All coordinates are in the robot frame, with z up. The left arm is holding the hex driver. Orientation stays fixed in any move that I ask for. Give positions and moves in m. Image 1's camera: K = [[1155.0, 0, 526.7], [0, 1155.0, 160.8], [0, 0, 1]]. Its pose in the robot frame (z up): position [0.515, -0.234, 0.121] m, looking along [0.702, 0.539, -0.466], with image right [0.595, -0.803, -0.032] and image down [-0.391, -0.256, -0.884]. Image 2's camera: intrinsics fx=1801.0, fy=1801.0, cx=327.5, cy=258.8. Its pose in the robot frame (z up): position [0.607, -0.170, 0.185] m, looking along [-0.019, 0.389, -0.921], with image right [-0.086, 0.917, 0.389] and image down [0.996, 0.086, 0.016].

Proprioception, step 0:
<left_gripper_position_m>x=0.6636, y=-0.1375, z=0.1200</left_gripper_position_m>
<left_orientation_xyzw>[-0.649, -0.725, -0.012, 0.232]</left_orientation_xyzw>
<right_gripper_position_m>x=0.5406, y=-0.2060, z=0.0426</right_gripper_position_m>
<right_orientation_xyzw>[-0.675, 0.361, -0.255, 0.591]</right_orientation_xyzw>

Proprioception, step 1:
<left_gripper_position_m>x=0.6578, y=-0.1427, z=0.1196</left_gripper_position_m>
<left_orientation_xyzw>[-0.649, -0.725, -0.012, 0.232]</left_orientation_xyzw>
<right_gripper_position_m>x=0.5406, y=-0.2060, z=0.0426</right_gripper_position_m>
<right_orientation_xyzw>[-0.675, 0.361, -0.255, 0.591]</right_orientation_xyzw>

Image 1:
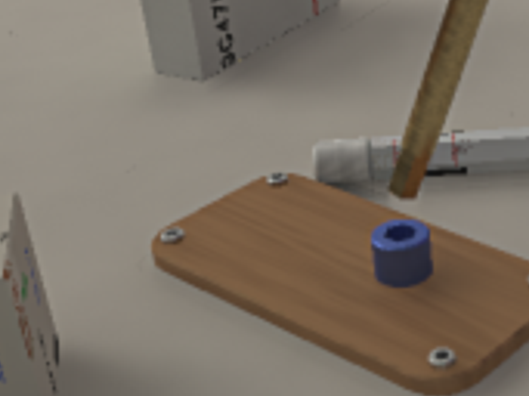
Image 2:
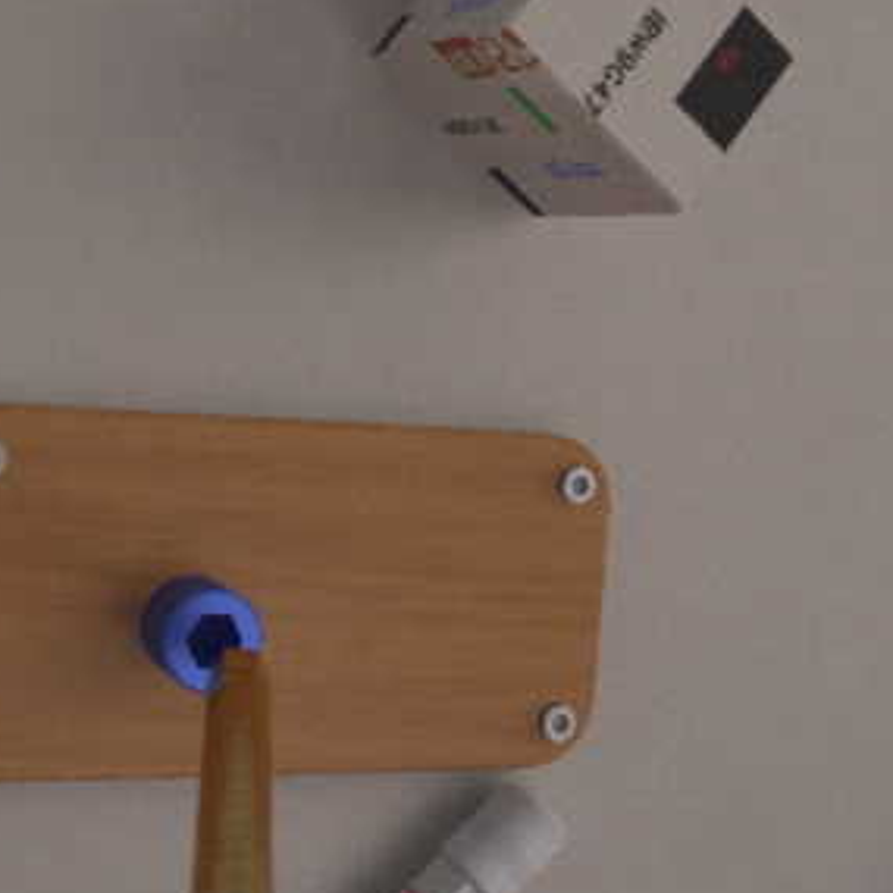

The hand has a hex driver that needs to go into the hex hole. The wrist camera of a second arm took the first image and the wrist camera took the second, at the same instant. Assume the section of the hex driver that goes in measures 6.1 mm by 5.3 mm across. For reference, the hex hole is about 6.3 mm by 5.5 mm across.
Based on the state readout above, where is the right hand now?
x=0.5406, y=-0.2060, z=0.0426
